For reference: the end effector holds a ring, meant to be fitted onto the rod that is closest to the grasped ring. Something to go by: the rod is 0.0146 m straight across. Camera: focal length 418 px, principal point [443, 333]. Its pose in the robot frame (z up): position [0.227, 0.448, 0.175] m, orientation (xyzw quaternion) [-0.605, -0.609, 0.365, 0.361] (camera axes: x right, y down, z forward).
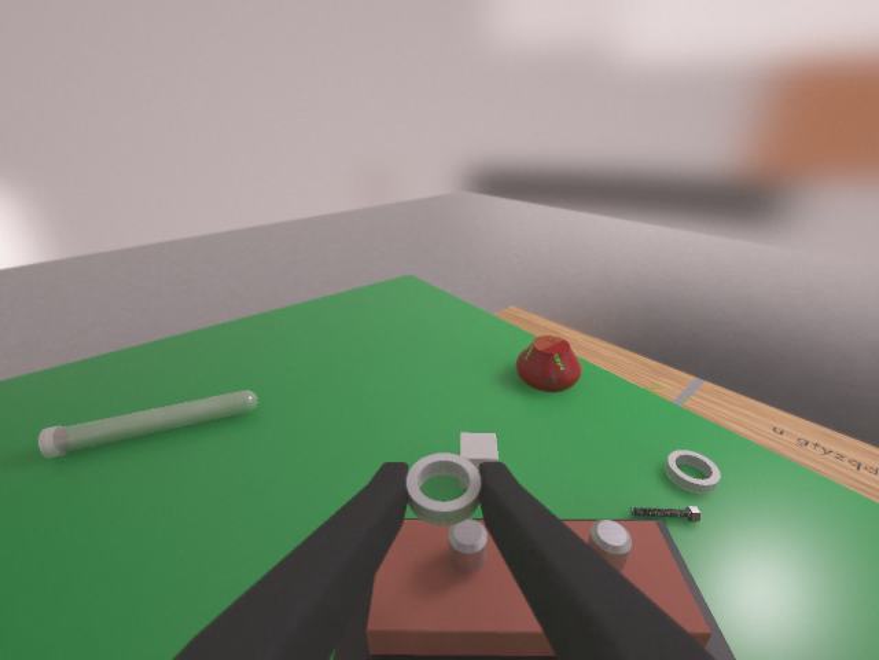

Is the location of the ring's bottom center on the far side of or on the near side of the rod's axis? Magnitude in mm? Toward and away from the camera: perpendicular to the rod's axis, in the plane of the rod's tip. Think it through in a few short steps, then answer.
Bottom at [443, 494], rod at [467, 531]
Gap along the axis ≈ 24.2 mm
Pushed straight on, it lands at [443, 540]
Its miss has a component of 9.9 px to the near side
Scale that way ≈ 2.44 px/mm
Offset = 9.9 / 2.44 = 4.1 mm
Answer: Near side, 4.1 mm
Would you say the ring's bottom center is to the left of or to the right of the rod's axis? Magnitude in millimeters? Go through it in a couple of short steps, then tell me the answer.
Bottom at [443, 494], rod at [467, 531]
Gap along the axis ≈ 24.2 mm
Pushed straight on, it lands at [443, 540]
Its miss has a component of 23.8 px left
Scale that way ≈ 2.71 px/mm
Offset = 23.8 / 2.71 = 8.8 mm
Answer: Left, 8.8 mm
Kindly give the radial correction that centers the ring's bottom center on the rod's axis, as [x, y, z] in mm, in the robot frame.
[-3.8, 8.9, 0.0]
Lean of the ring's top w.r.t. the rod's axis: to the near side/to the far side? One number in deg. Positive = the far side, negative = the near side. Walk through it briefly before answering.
Bottom at [443, 494]
10 mm back along its center line: [443, 473]
If it were straight, that would be at [443, 473]
The difference has a component of 0.1 px to the far side
At about 2.35 px/mm, that's 0.1 / 2.35 = 0.0 mm
Its top leans asin(0.0 / 10) = 0° that way
Answer: 0
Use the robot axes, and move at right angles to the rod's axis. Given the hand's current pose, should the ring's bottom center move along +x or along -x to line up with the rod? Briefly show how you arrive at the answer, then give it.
Move right ≈ 8.8 mm, along [0.03, 1.00, 0.00]
Move to the far side ≈ 4.1 mm, along [-1.00, 0.03, 0.00]
x: 8.8 × 0.03 + 4.1 × -1.0 = -3.8 mm
Answer: -x
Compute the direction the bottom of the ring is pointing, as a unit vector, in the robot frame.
[0.00, 0.00, -1.00]
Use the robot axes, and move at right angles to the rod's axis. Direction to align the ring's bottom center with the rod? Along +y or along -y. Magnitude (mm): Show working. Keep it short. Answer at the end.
Move right ≈ 8.8 mm, along [0.03, 1.00, 0.00]
Move to the far side ≈ 4.1 mm, along [-1.00, 0.03, 0.00]
y: 8.8 × 1.0 + 4.1 × 0.03 = 8.9 mm
Answer: +y, 8.9 mm
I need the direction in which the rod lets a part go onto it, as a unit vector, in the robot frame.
[0.00, 0.00, -1.00]
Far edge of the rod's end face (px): [467, 519]
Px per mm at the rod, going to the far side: 2.4
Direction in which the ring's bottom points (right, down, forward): [0.00, 0.88, 0.47]
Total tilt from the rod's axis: 0°
